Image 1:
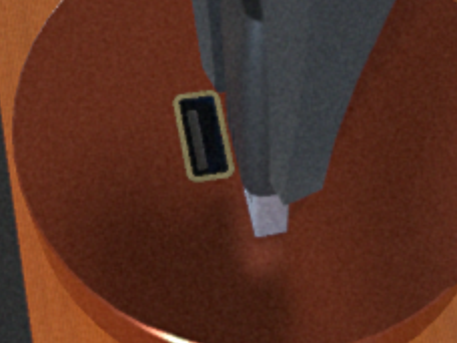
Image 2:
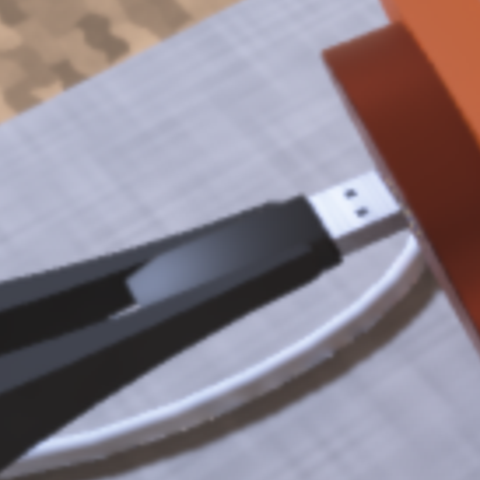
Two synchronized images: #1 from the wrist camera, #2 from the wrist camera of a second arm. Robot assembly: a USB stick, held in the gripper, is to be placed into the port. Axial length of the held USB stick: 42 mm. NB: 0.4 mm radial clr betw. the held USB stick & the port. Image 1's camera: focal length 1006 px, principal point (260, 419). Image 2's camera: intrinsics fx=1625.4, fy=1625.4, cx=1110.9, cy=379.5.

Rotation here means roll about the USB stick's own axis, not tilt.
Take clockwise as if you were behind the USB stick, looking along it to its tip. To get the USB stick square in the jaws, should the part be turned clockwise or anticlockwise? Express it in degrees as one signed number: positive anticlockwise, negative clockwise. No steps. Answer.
15
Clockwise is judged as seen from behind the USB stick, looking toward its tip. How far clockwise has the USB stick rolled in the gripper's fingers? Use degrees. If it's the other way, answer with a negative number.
15
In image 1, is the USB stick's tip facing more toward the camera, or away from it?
Away
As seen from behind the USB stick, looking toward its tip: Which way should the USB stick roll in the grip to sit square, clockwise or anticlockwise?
Anticlockwise
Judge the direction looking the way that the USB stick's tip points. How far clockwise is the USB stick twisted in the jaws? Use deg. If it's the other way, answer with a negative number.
15
